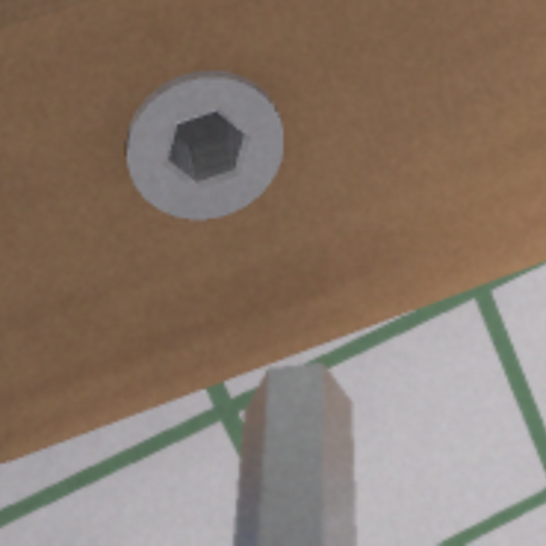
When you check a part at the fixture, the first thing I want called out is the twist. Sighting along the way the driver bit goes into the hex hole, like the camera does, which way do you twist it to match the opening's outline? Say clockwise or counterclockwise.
counterclockwise

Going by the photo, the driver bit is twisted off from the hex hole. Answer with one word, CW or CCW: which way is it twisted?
CW

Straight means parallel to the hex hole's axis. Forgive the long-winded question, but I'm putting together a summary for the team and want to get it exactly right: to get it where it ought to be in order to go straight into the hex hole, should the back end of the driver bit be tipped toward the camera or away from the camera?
Away

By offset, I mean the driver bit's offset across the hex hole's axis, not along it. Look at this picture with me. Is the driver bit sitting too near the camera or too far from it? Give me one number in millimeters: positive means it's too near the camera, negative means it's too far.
+2.9 mm

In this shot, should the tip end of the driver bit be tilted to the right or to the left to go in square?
It should be tilted to the left.

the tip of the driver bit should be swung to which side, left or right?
left

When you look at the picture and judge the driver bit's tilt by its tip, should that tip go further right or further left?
The tip should go further left.

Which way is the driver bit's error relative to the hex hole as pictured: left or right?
Right

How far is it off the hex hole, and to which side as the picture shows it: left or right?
1.9 mm to the right

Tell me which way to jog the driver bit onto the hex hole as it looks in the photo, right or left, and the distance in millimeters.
Left, 1.9 millimeters
